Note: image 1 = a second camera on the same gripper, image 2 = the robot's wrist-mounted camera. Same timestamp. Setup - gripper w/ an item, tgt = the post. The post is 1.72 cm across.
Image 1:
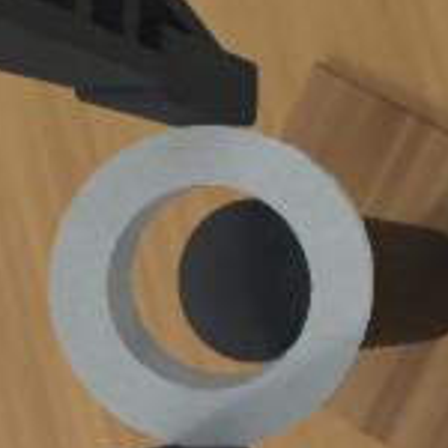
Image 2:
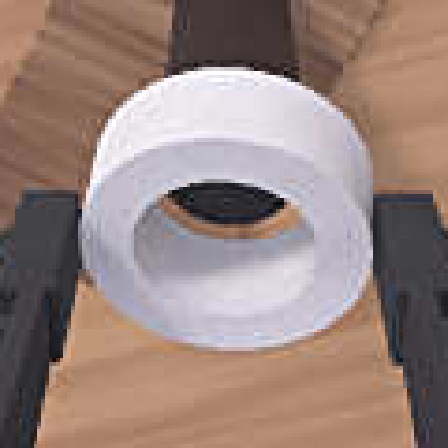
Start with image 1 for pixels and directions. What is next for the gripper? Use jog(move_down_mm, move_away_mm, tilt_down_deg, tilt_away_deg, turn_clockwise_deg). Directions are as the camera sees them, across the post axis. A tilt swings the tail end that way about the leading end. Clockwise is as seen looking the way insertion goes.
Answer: jog(0.1, -0.3, -4, 16, 0)
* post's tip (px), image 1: (251, 280)
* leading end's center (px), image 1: (225, 279)
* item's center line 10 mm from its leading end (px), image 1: (210, 286)
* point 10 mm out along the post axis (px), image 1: (211, 279)
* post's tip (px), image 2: (232, 157)
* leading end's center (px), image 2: (233, 177)
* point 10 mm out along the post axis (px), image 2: (232, 197)
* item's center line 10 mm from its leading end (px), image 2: (225, 242)
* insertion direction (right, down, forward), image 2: [0.00, -0.39, 0.92]
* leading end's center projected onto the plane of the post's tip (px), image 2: (233, 155)
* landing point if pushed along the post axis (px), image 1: (248, 279)
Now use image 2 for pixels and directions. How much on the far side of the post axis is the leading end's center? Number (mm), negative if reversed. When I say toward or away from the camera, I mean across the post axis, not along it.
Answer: -0.3
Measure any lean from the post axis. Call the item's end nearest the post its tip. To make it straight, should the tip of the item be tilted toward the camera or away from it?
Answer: The tip should be tilted 16° away from the camera.
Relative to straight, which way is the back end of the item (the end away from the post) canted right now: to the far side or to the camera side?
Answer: Far side
